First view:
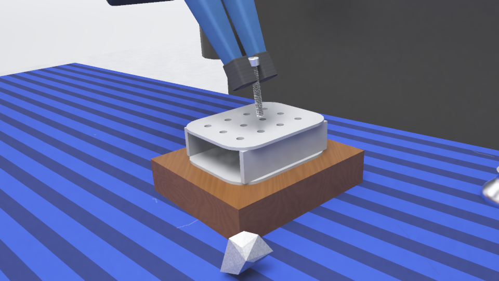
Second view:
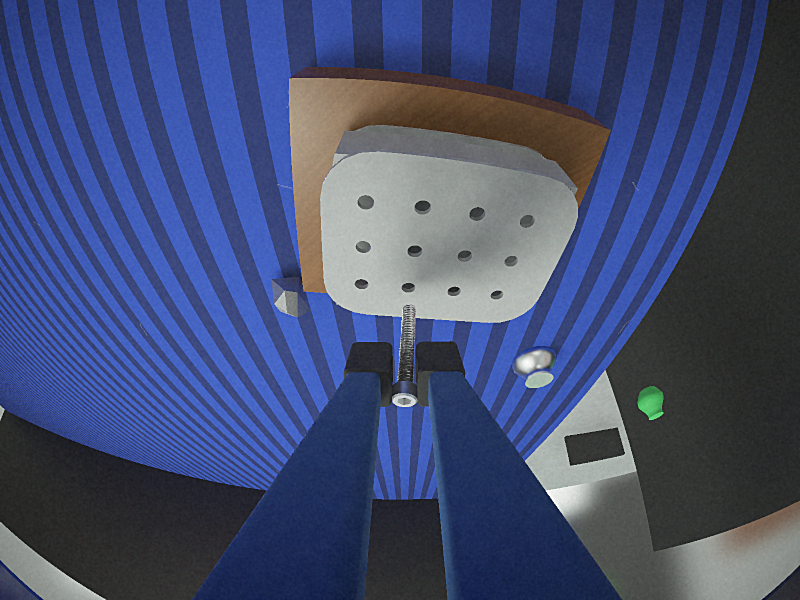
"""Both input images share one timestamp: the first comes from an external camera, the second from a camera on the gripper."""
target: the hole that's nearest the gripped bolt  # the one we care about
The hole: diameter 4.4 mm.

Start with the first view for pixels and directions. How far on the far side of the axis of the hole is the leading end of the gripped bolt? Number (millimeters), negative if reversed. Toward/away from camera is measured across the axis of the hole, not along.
0.1
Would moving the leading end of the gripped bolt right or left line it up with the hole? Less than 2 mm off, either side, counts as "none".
none
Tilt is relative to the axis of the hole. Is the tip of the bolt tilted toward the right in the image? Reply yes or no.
yes
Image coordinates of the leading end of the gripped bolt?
(260, 115)
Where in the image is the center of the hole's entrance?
(260, 131)
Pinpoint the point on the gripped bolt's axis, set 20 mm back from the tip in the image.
(255, 79)
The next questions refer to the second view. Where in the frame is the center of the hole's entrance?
(408, 287)
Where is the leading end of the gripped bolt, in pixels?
(409, 308)
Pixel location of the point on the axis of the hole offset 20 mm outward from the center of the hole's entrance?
(409, 338)
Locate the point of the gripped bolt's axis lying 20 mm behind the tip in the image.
(406, 362)
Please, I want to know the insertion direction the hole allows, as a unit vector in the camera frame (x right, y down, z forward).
[0.00, -0.73, 0.69]
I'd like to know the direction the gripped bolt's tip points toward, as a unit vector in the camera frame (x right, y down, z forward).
[0.06, -0.67, 0.74]
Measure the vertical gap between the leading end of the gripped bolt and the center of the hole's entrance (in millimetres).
8.9
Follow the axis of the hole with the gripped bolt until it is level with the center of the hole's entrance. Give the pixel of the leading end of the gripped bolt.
(408, 287)
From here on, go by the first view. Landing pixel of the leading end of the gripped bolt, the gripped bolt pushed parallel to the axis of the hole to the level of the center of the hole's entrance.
(260, 131)
